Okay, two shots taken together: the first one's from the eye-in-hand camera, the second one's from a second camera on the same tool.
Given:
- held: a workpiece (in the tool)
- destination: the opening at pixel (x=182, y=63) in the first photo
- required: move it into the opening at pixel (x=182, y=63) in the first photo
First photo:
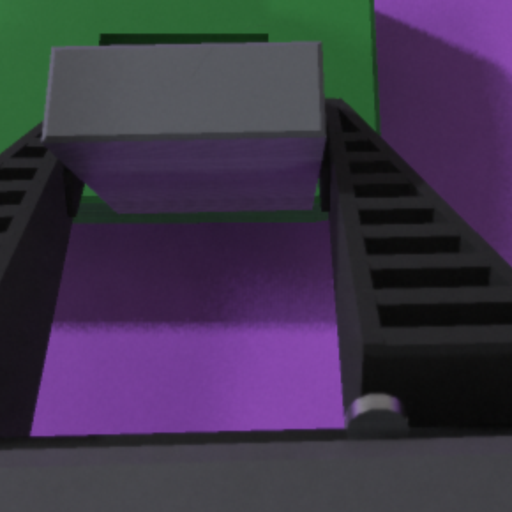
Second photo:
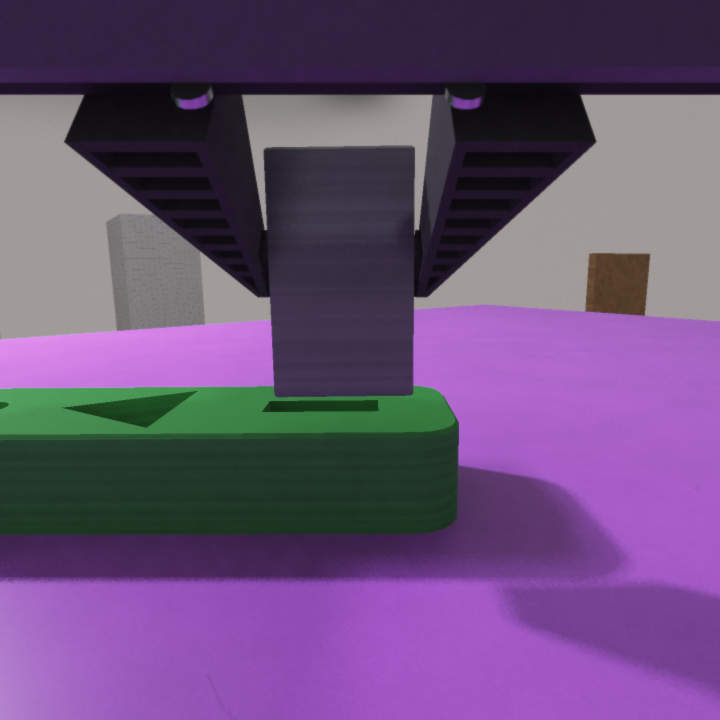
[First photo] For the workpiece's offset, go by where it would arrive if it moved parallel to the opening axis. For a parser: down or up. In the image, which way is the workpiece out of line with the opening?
down
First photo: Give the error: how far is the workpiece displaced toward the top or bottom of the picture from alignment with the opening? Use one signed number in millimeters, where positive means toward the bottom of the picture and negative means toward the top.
+21.6 mm
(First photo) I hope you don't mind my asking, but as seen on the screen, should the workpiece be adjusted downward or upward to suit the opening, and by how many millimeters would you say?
Upward, 21.6 mm
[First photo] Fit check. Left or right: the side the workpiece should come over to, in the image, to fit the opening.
Left
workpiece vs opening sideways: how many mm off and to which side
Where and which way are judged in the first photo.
7.5 mm, right
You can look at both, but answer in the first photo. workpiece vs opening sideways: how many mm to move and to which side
7.5 mm, left
